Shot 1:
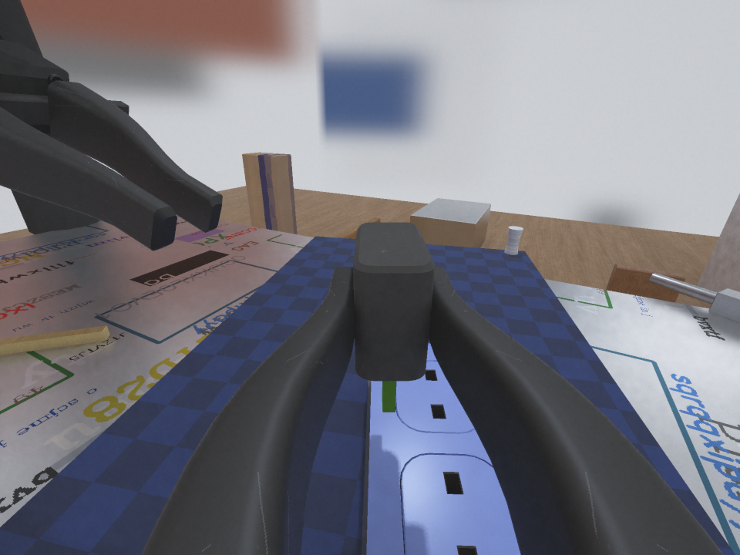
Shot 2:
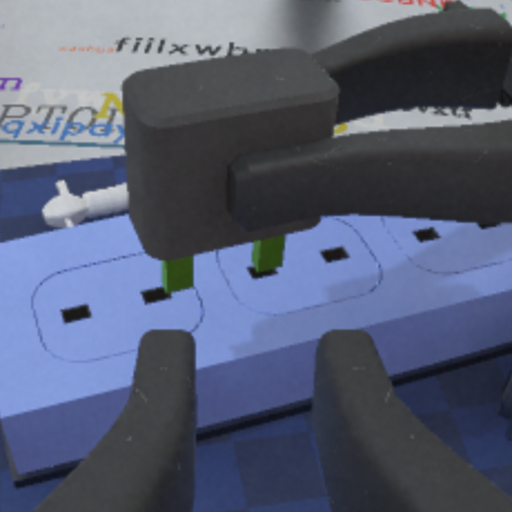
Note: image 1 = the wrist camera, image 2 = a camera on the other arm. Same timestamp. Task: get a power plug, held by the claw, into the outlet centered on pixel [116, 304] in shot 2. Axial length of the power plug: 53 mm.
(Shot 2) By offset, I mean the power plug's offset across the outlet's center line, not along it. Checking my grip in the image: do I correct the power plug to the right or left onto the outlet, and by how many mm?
Left, 27 mm

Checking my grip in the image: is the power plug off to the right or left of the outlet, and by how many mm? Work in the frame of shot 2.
Right, 27 mm

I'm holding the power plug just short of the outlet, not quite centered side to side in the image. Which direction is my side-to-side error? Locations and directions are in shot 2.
Rightward.

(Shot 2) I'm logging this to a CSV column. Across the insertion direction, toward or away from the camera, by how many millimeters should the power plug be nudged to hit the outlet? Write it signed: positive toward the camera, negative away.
-16
